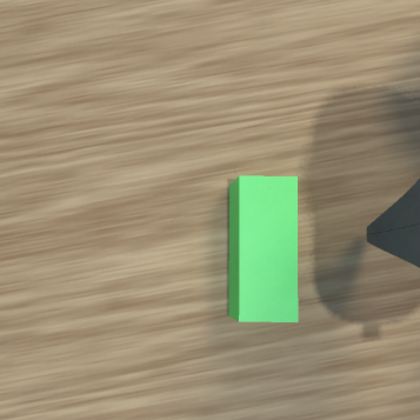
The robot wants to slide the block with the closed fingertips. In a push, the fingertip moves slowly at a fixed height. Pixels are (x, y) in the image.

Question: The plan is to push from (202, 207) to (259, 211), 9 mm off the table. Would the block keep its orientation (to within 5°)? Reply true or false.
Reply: false
